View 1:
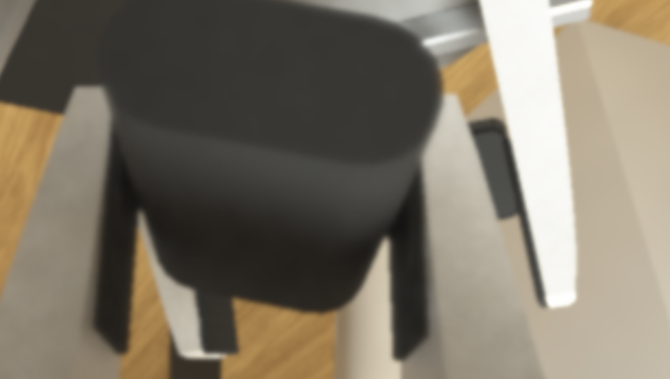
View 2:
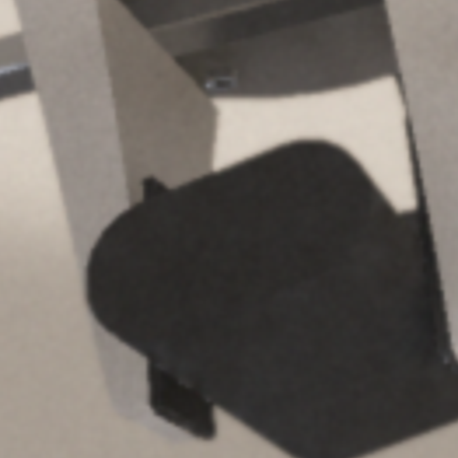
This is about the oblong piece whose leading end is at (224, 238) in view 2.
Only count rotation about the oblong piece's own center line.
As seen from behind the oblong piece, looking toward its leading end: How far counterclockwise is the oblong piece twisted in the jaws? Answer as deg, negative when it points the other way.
-10
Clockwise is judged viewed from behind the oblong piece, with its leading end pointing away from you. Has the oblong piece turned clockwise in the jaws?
yes
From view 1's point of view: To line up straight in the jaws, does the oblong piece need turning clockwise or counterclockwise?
counterclockwise
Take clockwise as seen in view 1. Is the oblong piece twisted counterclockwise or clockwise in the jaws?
clockwise
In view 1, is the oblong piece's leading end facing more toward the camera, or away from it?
away
